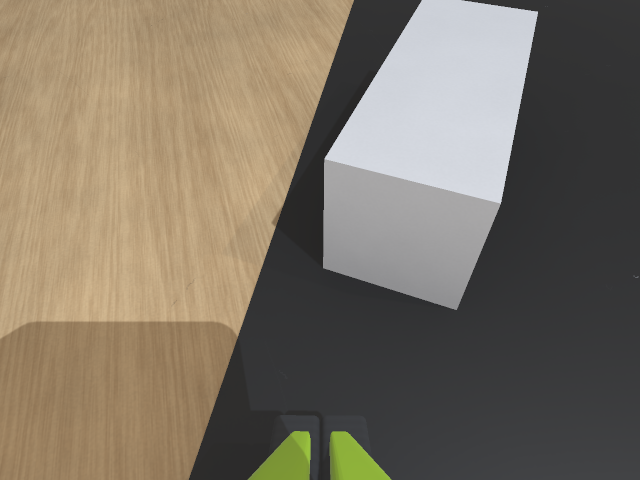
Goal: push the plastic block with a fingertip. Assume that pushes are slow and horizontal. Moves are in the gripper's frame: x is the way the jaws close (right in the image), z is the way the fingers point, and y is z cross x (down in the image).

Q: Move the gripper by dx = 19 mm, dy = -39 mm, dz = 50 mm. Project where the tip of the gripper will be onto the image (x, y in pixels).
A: (384, 227)

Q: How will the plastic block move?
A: It slides along with almost no turn.
